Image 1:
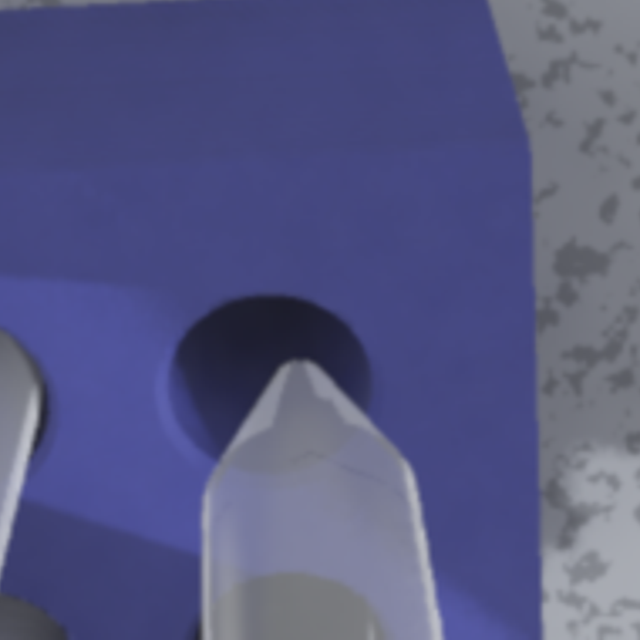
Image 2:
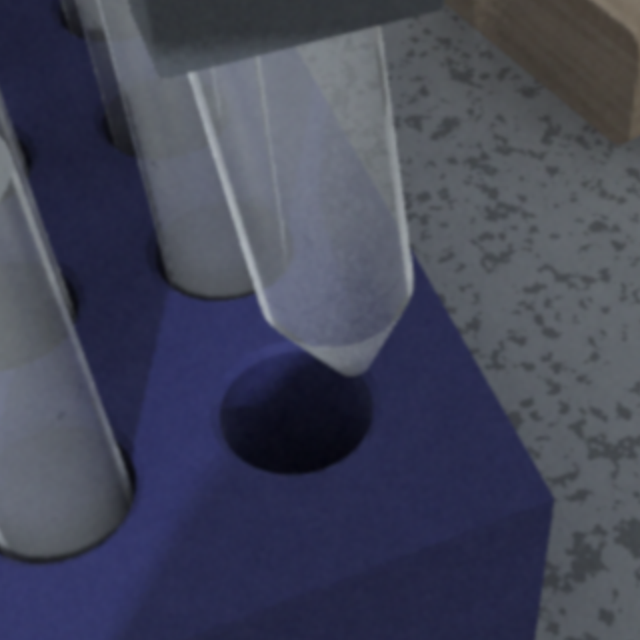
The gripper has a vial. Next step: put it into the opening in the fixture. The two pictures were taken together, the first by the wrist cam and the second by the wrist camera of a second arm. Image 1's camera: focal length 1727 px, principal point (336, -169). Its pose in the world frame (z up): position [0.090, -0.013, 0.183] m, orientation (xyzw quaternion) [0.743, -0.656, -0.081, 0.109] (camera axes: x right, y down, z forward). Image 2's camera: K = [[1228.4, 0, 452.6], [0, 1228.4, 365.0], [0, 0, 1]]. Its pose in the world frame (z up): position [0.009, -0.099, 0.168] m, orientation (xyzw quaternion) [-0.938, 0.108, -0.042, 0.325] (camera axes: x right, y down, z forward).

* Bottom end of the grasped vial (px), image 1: (299, 381)
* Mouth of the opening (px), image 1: (269, 392)
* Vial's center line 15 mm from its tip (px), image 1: (312, 529)
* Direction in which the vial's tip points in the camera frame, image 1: [-0.08, -0.35, 0.93]
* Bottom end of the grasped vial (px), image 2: (352, 361)
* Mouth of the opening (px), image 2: (295, 406)
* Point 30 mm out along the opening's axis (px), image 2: (263, 199)
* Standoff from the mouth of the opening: 7.8 mm
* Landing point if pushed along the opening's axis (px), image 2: (356, 406)
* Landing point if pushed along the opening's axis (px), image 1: (299, 324)
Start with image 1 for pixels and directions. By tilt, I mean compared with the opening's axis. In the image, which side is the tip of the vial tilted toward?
Left
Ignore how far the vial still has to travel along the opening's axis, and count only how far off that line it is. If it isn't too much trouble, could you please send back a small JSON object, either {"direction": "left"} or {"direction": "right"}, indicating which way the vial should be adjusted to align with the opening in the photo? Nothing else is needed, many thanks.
{"direction": "left"}
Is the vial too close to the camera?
Yes.
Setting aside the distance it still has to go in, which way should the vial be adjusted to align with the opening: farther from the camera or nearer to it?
Farther
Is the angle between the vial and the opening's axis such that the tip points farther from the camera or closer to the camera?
Closer
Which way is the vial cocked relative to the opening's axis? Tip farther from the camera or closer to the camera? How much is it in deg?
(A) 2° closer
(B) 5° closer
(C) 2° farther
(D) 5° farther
B
